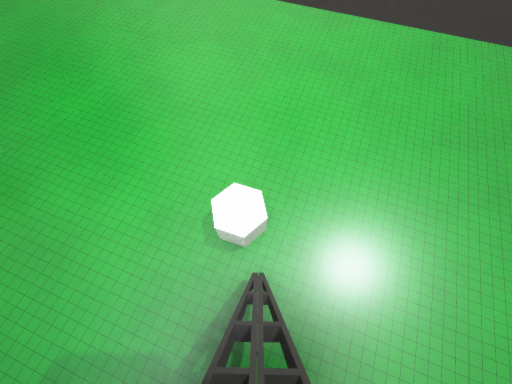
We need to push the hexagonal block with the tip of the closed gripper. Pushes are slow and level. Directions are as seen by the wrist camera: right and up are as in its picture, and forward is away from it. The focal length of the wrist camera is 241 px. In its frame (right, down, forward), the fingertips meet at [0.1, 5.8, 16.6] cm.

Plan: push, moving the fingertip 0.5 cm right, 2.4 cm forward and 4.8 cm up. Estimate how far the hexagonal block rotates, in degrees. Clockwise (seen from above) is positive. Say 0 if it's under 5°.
-33
